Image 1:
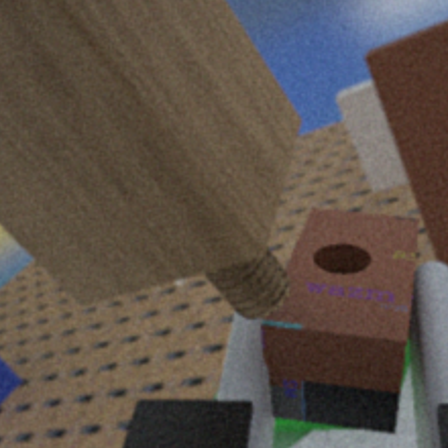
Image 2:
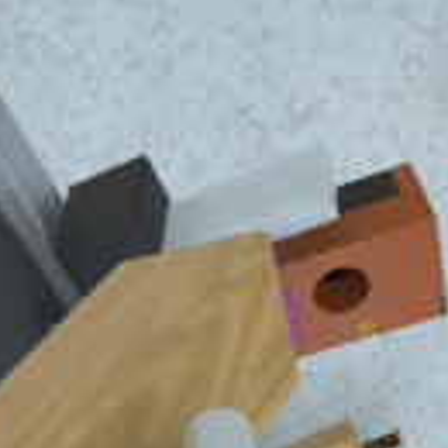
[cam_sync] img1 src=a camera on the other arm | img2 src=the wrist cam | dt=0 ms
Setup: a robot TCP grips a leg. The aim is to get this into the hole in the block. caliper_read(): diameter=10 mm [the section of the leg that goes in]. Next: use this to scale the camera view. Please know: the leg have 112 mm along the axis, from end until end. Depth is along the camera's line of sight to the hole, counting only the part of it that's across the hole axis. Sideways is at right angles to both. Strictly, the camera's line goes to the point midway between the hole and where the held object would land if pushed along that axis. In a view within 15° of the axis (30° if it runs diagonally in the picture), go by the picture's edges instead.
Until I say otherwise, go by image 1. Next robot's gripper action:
Tilt the leg's back end 27 deg to the right and 9 deg away from the viewer, pivoting on its leading end. Shift the leg 13.2 mm to the right and 18.2 mm away from the viewer. Then push it straight in.
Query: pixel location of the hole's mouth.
(342, 258)
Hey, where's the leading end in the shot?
(264, 296)
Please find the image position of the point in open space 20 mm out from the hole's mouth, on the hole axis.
(345, 154)
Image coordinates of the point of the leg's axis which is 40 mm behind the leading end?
(75, 58)
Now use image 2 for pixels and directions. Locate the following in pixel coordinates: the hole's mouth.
(341, 290)
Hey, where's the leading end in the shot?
(230, 299)
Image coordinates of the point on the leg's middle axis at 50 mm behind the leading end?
(154, 385)
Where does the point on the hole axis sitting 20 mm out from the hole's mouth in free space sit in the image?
(361, 353)
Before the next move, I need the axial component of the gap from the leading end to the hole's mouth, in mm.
4.3 mm
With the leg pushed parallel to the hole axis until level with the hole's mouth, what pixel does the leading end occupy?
(227, 286)
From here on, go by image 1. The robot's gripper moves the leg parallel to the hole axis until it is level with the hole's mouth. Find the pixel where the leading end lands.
(266, 318)
